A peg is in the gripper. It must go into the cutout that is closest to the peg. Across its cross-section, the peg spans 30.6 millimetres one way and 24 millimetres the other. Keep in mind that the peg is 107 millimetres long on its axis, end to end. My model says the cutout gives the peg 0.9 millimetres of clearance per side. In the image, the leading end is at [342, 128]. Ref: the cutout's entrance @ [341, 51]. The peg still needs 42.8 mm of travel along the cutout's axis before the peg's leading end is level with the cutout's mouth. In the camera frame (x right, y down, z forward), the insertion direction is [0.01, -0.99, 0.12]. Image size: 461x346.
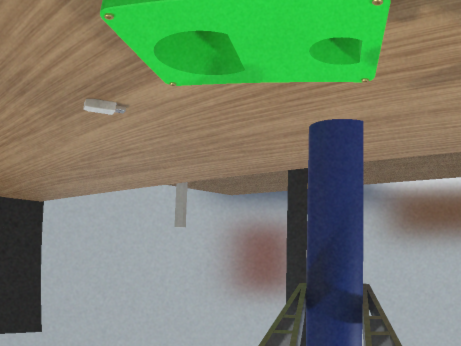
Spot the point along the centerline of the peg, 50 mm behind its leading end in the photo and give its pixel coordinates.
[342, 240]

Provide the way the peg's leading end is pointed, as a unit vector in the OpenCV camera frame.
[0.01, -0.99, 0.12]

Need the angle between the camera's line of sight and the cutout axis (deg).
64.7°

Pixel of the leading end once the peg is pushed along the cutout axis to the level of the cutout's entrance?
[342, 43]

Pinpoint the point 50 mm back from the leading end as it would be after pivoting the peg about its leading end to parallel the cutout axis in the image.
[342, 240]

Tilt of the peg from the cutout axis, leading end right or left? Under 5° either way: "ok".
ok

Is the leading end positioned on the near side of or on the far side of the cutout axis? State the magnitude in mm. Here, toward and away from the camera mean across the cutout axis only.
Near side, 10.0 mm

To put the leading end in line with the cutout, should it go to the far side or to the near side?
Far side

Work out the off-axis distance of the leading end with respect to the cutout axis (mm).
10.0 mm
